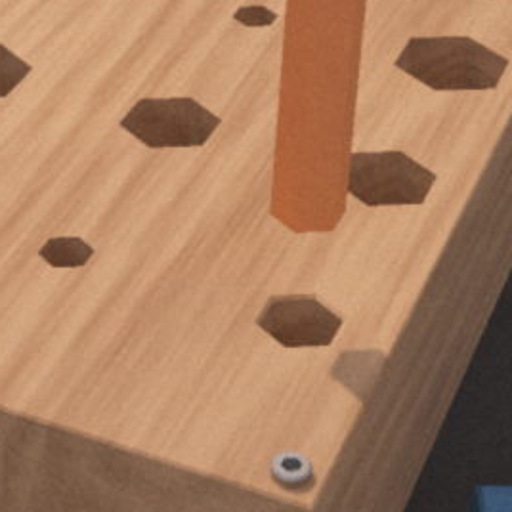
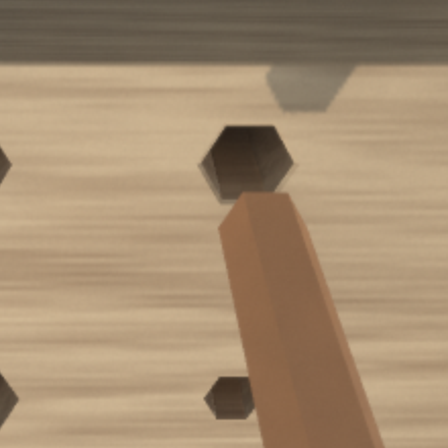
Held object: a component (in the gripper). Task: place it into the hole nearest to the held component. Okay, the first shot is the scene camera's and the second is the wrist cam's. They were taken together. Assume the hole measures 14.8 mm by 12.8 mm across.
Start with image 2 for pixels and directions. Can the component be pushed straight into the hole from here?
Yes. It's lined up and straight, so slide it straight in.
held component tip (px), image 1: (307, 212)
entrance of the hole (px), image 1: (300, 320)
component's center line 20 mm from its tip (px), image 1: (316, 109)
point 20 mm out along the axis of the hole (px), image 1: (309, 223)
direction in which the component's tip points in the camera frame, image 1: [-0.04, 0.89, 0.46]
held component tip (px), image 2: (262, 227)
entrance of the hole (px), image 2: (248, 164)
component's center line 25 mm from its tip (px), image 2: (287, 315)
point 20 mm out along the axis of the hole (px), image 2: (264, 219)
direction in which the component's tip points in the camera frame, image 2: [-0.01, -0.47, 0.88]
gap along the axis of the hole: 22 mm
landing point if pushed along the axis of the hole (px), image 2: (245, 167)
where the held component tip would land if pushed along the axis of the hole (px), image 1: (298, 317)
